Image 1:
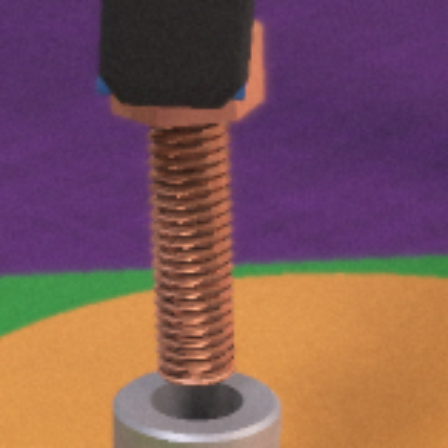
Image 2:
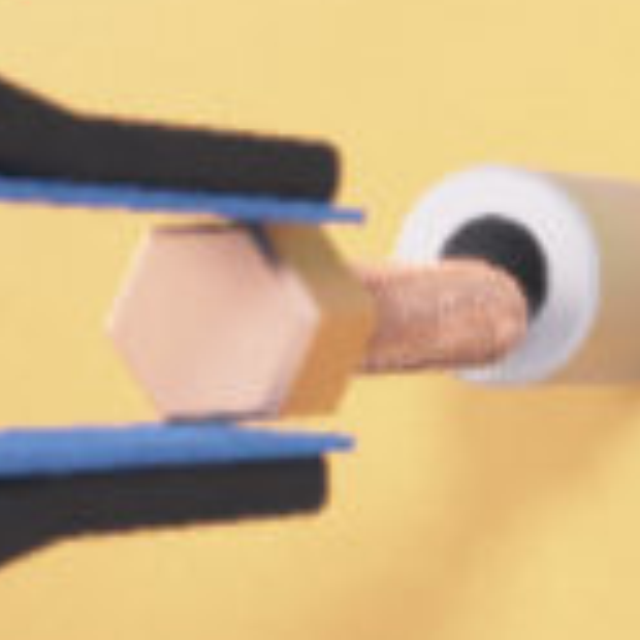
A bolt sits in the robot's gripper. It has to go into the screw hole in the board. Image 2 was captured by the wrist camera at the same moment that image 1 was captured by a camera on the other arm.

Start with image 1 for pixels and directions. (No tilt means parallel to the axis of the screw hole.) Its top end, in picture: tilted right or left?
left
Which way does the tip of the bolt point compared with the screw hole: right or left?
Right
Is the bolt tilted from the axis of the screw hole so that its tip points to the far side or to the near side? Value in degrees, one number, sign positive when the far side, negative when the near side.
-0.9
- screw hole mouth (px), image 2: [492, 276]
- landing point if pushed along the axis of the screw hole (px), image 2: [490, 316]
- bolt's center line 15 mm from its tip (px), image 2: [332, 319]
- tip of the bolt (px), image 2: [478, 315]
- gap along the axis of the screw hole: 1.3 mm
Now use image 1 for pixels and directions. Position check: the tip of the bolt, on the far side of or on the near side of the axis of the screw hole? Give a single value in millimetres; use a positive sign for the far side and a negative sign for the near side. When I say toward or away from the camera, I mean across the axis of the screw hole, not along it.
2.2
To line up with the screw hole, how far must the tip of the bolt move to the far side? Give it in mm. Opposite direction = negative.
-2.2
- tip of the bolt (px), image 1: [196, 371]
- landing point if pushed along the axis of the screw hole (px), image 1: [195, 387]
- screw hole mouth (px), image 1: [196, 399]
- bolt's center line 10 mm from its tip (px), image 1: [192, 244]
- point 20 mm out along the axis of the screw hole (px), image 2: [278, 268]
